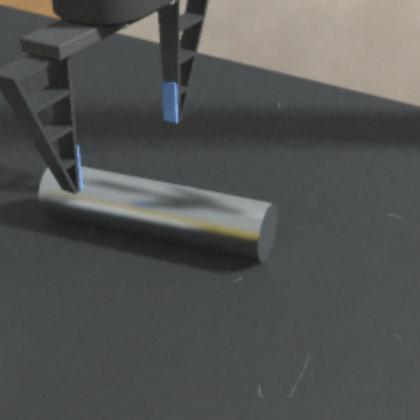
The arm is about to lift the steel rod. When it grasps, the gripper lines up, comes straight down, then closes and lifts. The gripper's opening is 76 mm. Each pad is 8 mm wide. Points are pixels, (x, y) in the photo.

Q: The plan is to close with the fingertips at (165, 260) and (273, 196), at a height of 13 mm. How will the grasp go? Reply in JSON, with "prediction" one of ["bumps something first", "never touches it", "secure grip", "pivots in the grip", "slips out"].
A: {"prediction": "pivots in the grip"}
